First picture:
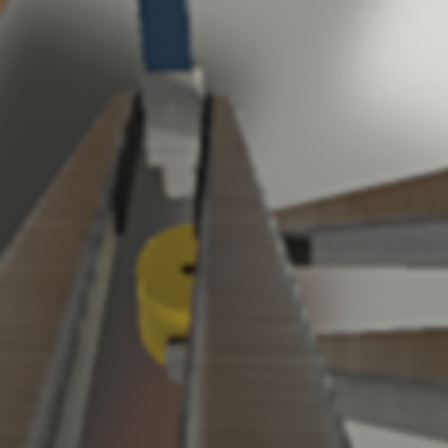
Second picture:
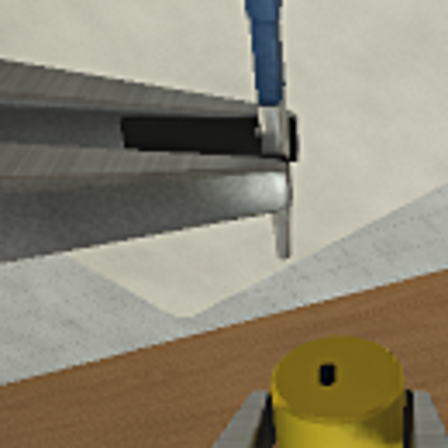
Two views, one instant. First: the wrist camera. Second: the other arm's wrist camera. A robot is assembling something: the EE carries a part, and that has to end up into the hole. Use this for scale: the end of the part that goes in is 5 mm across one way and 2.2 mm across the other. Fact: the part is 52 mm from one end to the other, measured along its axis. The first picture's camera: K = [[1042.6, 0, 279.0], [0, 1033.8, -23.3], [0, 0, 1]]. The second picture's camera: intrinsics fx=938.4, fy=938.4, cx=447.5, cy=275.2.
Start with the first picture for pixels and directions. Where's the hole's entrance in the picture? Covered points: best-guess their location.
[196, 269]
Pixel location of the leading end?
[180, 192]
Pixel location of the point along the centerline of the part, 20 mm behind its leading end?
[171, 93]
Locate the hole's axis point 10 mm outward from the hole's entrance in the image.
[195, 228]
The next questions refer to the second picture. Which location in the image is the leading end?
[284, 251]
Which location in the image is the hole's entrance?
[327, 374]
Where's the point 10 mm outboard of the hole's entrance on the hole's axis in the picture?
[324, 326]
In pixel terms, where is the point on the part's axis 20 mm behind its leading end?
[274, 128]
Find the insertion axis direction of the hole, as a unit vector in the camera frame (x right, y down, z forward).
[-0.03, 0.82, 0.58]
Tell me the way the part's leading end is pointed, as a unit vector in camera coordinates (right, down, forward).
[-0.02, 0.84, 0.54]
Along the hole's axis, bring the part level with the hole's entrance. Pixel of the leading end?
[295, 367]
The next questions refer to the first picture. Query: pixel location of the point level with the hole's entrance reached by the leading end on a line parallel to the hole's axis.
[184, 292]
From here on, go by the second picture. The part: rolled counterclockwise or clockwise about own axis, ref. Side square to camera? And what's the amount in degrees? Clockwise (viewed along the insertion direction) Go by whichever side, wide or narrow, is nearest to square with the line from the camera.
Unclear from this view: probably between 32 degrees clockwise and 8 degrees counterclockwise. I'd look again from closer, or from another side.
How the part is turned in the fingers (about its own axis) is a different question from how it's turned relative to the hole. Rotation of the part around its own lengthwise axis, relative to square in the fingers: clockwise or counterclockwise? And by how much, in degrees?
Hard to tell from this view: somewhere between 3 degrees clockwise and 29 degrees counterclockwise. A closer look or another angle would help.
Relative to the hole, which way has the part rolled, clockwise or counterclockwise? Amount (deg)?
Unclear from this view: probably between 22 degrees clockwise and 10 degrees counterclockwise. I'd look again from closer, or from another side.
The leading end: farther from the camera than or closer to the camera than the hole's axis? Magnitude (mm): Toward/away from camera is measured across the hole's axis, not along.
2.4 mm farther
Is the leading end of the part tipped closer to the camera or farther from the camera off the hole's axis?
Closer
